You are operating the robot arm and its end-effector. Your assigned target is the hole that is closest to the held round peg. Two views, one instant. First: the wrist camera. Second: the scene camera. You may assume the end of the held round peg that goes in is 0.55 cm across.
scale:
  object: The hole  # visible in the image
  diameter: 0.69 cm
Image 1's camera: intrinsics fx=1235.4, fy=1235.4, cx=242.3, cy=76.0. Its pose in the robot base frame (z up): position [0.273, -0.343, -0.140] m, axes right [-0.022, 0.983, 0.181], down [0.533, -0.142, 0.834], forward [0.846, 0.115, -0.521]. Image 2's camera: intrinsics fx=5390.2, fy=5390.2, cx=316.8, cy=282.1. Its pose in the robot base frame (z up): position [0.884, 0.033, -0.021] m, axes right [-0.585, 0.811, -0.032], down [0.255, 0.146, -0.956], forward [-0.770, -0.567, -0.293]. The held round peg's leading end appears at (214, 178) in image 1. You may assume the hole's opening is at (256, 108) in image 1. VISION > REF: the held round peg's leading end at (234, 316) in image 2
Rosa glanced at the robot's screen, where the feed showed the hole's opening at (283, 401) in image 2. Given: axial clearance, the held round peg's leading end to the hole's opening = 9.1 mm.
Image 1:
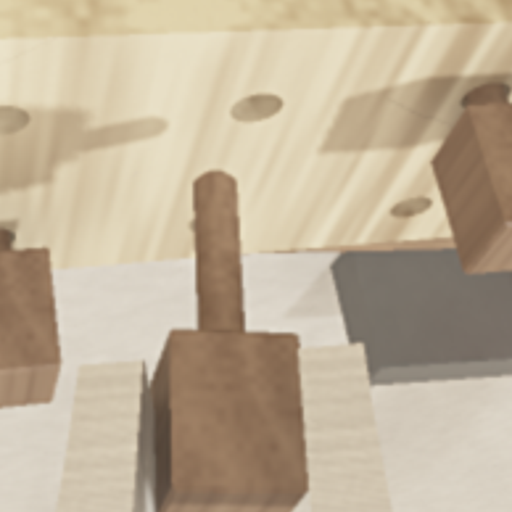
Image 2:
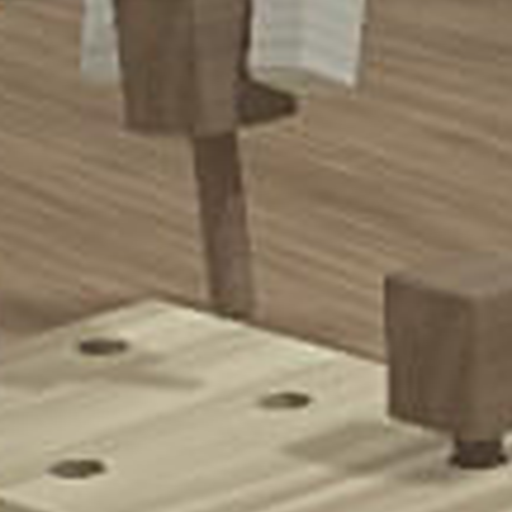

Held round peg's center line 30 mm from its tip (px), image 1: (225, 419)
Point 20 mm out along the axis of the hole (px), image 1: (288, 251)
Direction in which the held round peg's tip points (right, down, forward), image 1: [-0.05, -0.82, 0.57]
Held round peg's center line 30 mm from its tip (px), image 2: (205, 62)
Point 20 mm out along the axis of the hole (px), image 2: (277, 236)
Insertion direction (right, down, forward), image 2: [0.03, 0.96, 0.29]
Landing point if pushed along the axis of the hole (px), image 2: (237, 390)
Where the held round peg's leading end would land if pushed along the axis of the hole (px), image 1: (202, 114)
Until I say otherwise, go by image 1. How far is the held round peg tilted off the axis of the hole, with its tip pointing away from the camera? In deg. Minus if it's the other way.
+4
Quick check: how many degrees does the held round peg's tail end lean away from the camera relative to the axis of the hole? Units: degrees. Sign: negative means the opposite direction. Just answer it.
-4
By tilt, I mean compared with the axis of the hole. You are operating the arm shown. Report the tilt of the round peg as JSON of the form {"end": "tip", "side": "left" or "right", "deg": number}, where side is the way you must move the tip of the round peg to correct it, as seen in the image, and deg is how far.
{"end": "tip", "side": "left", "deg": 7}
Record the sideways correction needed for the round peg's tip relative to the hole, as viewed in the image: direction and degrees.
Left, 7°
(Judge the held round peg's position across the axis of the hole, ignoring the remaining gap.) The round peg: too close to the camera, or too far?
Too close
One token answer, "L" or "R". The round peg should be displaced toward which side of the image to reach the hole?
R
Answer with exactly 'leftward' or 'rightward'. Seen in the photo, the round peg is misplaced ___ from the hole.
leftward
